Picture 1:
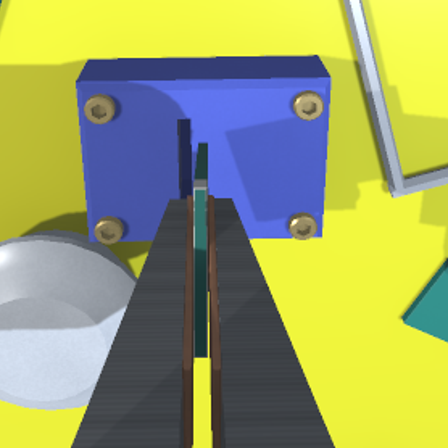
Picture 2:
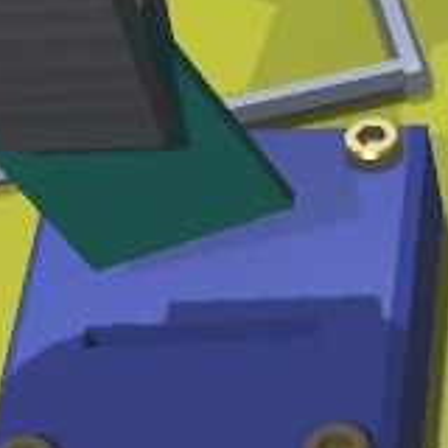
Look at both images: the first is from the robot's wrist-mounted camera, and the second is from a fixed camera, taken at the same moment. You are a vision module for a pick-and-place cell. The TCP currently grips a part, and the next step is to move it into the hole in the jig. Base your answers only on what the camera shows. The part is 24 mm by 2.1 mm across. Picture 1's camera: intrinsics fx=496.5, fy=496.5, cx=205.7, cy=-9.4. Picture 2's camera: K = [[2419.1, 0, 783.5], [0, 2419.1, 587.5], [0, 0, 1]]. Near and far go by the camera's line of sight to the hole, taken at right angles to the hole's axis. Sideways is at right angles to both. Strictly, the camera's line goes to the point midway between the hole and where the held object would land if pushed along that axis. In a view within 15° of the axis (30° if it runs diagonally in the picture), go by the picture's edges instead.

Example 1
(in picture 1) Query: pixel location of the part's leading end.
(203, 200)
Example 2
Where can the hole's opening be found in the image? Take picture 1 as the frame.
(185, 167)
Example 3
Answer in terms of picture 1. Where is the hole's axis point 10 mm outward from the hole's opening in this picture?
(184, 195)
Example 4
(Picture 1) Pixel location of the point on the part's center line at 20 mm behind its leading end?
(201, 239)
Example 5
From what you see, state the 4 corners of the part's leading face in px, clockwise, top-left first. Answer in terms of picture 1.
(198, 142), (208, 142), (208, 260), (198, 260)
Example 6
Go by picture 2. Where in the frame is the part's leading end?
(194, 234)
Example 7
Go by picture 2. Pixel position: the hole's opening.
(201, 332)
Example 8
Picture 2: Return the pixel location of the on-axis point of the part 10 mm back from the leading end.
(139, 169)
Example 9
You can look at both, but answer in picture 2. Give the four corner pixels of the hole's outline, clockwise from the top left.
(86, 326), (320, 317), (317, 338), (82, 347)
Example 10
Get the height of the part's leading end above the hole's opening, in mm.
10
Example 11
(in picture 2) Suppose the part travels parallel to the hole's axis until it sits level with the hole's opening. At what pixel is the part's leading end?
(216, 304)
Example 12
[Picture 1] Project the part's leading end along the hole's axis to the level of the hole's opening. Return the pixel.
(202, 171)
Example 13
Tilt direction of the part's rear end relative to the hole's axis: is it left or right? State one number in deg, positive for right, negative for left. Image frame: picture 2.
-19.5
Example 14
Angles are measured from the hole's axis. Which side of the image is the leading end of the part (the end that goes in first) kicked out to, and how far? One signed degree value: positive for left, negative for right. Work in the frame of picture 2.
-19.5°
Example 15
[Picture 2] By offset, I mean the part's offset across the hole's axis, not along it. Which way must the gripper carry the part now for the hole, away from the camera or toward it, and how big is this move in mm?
Toward the camera, 4 mm.
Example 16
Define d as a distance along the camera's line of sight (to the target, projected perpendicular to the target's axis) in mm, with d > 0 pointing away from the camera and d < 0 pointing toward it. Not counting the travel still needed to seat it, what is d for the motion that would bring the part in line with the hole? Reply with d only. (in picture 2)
-4
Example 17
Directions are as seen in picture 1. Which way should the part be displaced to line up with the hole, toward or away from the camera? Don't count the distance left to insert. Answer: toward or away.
toward
